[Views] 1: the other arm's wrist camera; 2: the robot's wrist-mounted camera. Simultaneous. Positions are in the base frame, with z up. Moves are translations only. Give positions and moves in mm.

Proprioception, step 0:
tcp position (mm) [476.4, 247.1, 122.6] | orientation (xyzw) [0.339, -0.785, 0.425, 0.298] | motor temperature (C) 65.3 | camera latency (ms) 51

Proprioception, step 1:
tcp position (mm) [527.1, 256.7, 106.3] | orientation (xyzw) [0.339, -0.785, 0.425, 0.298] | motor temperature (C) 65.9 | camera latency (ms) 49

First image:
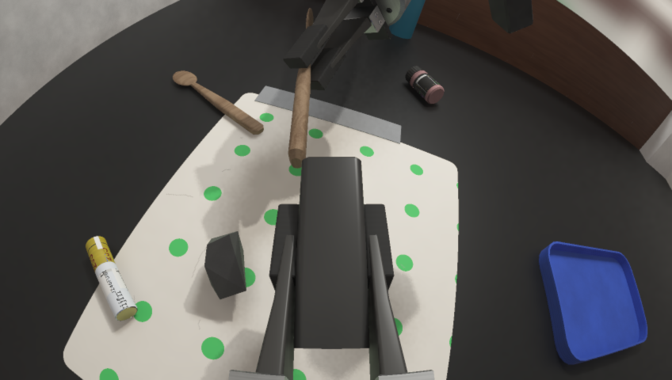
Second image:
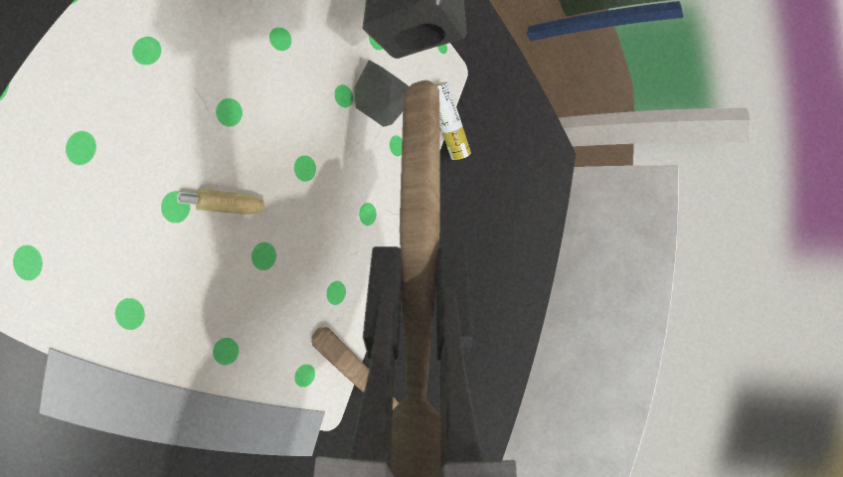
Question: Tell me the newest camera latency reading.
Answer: 49 ms

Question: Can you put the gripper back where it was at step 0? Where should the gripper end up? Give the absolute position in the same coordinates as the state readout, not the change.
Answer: [476.4, 247.1, 122.6]
